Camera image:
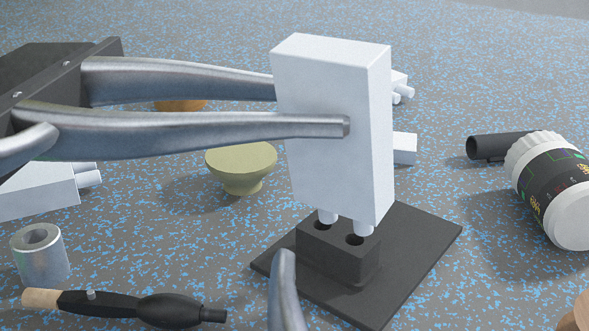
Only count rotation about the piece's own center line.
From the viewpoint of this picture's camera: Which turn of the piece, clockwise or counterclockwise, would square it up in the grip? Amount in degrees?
Counterclockwise, 25 degrees
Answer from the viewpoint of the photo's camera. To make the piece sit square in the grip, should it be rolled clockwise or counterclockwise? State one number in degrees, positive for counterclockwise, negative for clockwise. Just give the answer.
+25
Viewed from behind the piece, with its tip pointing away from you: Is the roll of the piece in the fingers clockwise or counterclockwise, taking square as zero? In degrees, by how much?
Clockwise, 25 degrees
